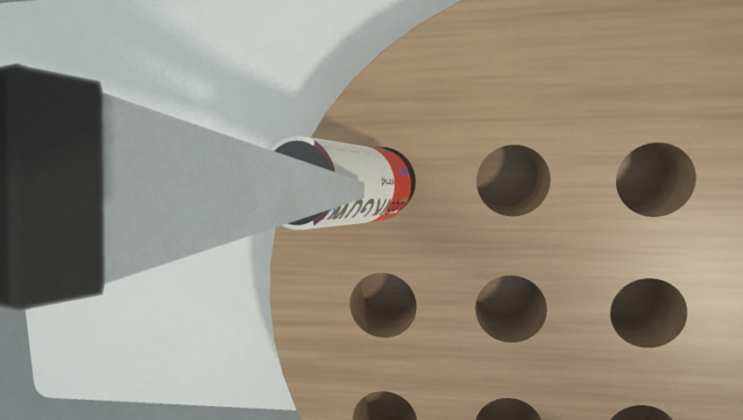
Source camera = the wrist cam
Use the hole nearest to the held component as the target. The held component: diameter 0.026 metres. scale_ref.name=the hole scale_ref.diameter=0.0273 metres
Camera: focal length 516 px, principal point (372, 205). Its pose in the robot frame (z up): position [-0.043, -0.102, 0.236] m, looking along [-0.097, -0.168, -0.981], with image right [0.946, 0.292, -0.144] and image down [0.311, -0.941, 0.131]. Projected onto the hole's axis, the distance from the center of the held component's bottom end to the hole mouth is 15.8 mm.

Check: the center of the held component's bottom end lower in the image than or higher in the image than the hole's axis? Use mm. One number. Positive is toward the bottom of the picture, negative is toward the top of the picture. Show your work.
Tip at (378, 185), hole at (380, 181)
Gap along the axis ≈ 15.8 mm
Pushed straight in, it lands at (383, 181)
Its miss has a component of 0.3 px toward the top of the picture
Scale that way ≈ 2.54 px/mm
Offset = 0.3 / 2.54 = 0.1 mm
Answer: -0.1
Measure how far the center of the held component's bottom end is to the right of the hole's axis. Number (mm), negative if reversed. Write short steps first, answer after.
Tip at (378, 185), hole at (380, 181)
Gap along the axis ≈ 15.8 mm
Pushed straight in, it lands at (383, 181)
Its miss has a component of 2.8 px to the right
Scale that way ≈ 2.54 px/mm
Offset = 2.8 / 2.54 = 1.1 mm
Answer: 1.1
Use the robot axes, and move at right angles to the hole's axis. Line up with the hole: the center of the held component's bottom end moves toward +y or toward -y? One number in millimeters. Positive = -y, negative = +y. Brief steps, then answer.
Move to the right ≈ -1.1 mm, along [0.96, 0.30, 0.00]
Move toward the bottom of the picture ≈ 0.1 mm, along [0.30, -0.96, 0.00]
y: -1.1 × 0.3 + 0.1 × -0.96 = -0.4 mm
Answer: 0.4
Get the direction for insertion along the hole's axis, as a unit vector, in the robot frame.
[0.00, 0.00, -1.00]
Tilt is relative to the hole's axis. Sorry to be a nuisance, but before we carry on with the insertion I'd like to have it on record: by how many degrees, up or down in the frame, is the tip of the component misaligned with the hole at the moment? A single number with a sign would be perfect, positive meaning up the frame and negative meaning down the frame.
-5°
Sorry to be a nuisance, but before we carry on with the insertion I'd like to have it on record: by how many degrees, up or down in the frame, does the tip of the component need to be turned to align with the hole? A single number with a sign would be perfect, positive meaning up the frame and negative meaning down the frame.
+5°
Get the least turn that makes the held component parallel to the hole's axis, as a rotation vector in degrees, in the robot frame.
[-1, 20, 0]
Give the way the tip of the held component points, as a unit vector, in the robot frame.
[0.35, 0.01, -0.94]
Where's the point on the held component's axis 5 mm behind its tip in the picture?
(371, 184)
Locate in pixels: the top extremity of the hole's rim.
(381, 146)
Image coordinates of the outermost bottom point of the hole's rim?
(380, 215)
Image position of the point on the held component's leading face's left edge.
(347, 184)
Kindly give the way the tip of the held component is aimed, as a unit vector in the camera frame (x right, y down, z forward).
[0.47, -0.02, 0.88]
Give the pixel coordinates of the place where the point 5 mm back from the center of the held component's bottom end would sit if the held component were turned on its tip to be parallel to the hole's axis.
(376, 186)
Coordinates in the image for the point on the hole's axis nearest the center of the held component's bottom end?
(375, 185)
